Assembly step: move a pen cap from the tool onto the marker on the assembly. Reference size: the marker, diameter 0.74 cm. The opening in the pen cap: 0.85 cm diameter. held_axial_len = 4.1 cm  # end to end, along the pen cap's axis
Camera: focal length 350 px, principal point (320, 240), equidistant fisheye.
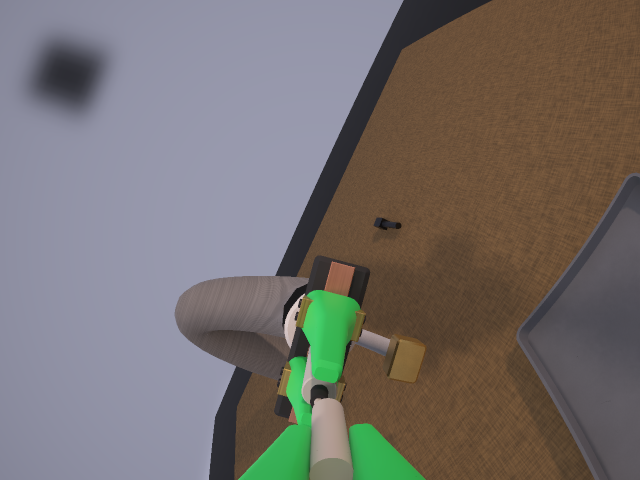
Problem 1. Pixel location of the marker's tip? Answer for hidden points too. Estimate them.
(318, 410)

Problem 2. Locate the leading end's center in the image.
(327, 411)

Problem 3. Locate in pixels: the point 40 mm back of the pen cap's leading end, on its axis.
(331, 473)

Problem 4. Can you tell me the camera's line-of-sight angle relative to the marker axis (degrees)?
26 degrees

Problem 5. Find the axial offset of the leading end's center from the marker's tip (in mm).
0.3 mm

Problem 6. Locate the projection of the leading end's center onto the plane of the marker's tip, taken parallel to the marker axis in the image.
(327, 411)

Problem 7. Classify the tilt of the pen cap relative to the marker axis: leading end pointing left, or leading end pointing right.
Left

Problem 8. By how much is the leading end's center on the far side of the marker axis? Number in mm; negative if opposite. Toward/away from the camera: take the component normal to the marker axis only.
0.4

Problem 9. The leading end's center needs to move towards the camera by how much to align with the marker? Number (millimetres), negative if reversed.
0.4

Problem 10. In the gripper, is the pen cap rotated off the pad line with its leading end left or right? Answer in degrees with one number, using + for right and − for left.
-2

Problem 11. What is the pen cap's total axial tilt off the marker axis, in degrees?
2 degrees
